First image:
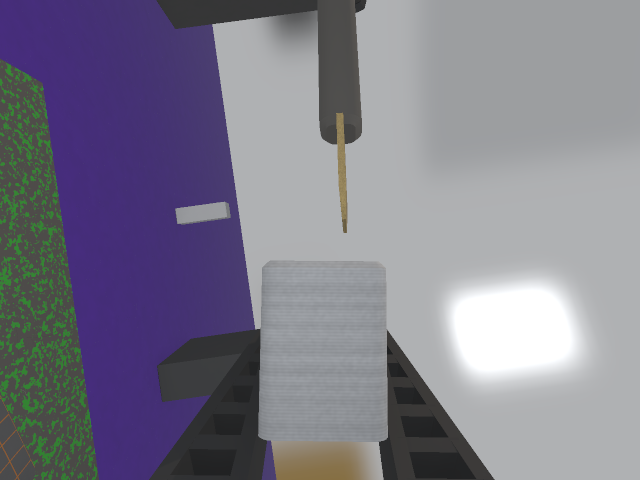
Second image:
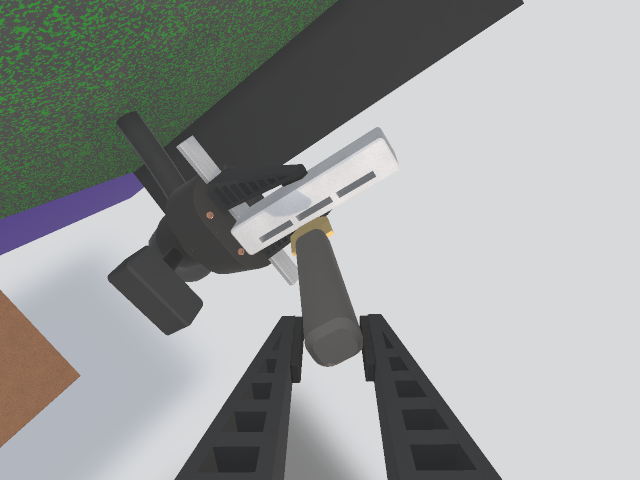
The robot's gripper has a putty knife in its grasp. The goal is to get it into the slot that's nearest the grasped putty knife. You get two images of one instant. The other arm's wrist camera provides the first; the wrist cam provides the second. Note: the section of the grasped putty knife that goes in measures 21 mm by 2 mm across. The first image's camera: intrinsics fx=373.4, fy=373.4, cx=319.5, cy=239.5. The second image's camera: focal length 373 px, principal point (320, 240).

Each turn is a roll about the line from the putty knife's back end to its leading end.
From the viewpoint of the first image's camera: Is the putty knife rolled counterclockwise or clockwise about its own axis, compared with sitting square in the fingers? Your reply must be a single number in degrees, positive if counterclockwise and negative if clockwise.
-27
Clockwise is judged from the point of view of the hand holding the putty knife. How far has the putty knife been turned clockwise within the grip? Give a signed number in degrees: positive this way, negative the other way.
-27
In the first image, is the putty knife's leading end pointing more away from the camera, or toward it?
toward
